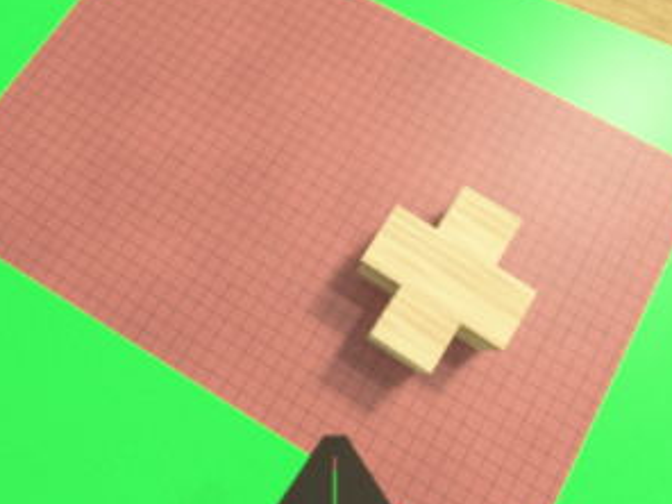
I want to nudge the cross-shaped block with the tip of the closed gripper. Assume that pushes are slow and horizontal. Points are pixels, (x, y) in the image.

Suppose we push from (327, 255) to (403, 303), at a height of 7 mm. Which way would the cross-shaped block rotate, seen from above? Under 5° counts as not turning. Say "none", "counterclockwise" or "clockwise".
counterclockwise
